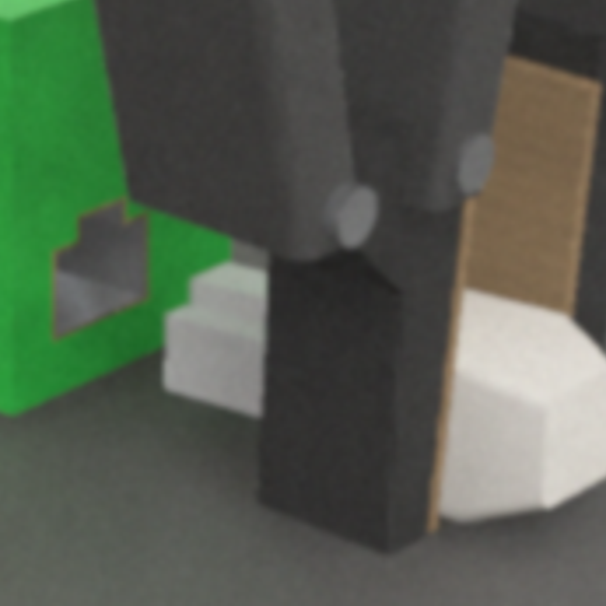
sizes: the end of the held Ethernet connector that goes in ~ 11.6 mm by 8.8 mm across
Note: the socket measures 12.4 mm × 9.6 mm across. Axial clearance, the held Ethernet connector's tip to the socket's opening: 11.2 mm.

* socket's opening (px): (101, 275)
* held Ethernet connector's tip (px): (206, 331)
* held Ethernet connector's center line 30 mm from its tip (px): (515, 418)
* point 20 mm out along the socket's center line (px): (294, 328)
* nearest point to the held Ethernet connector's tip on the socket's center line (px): (207, 304)
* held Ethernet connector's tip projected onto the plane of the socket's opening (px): (100, 302)
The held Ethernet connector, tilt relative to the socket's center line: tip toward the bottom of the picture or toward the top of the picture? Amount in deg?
0 degrees
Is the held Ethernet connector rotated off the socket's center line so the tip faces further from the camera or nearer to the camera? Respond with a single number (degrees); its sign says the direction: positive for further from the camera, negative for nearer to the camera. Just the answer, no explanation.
0
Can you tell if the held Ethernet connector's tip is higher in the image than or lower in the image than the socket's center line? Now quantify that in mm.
lower, 2.2 mm
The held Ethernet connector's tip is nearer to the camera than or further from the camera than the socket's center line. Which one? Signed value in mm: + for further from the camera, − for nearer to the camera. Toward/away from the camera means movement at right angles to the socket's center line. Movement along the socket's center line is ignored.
+1.0
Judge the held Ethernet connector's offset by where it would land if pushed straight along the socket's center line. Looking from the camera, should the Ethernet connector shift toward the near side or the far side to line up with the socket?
Near side
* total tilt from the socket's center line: 0 degrees
